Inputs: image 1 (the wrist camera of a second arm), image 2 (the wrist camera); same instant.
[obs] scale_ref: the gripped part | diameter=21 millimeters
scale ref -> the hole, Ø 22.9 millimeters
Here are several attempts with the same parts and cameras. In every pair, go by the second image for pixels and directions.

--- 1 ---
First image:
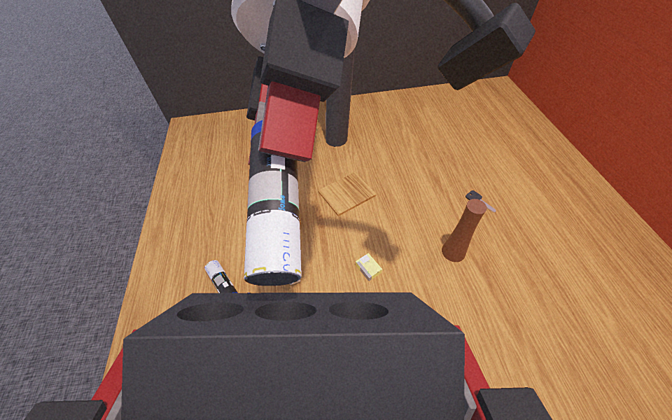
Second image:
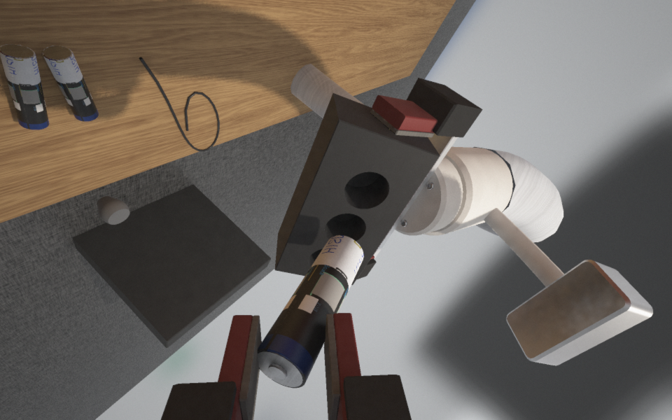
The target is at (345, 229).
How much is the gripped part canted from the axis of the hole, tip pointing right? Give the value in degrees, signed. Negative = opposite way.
+25
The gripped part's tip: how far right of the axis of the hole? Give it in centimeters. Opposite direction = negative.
-0.2
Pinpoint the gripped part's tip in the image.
(344, 251)
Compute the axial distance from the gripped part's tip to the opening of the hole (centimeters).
1.2

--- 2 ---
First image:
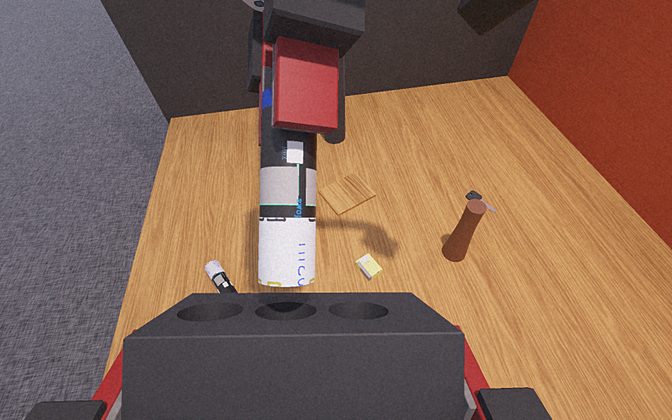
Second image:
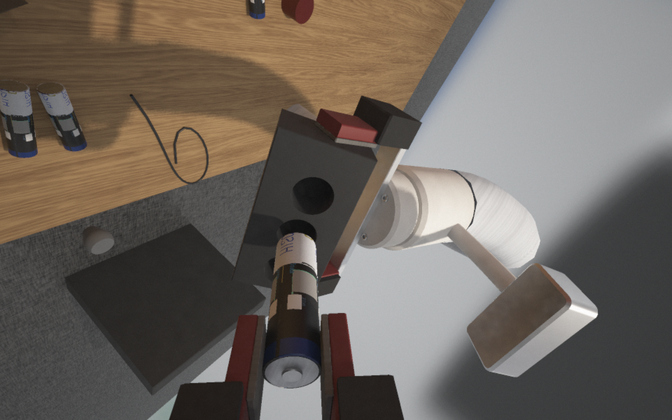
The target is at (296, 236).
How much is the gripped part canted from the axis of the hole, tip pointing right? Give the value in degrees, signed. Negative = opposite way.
0
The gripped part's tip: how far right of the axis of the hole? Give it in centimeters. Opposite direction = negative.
0.0
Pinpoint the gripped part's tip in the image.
(296, 248)
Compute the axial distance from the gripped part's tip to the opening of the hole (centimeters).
1.1

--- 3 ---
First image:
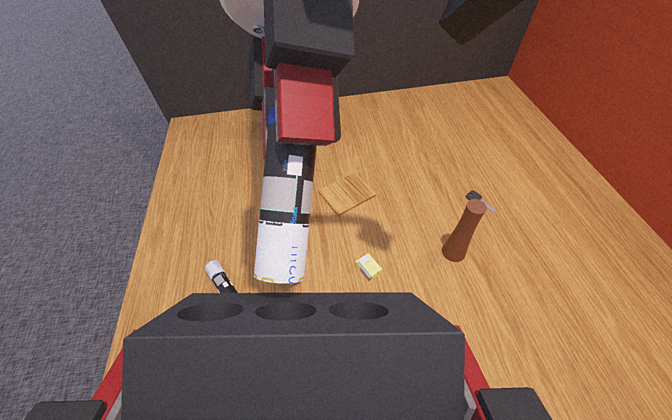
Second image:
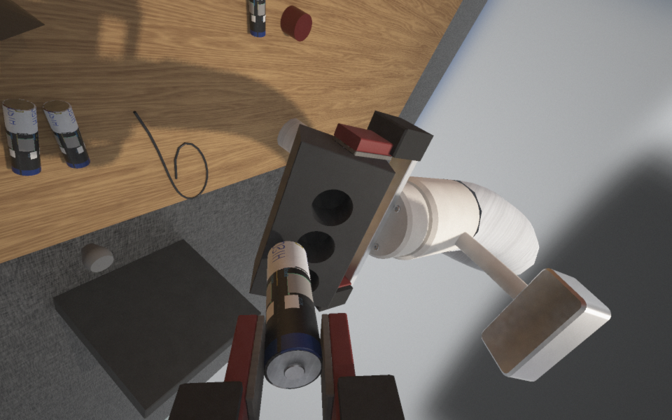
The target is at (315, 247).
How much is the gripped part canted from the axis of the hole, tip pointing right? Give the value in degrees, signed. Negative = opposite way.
-3
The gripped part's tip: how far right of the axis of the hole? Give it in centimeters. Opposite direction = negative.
-1.6
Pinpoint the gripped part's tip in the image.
(287, 257)
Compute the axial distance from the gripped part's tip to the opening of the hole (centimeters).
0.9
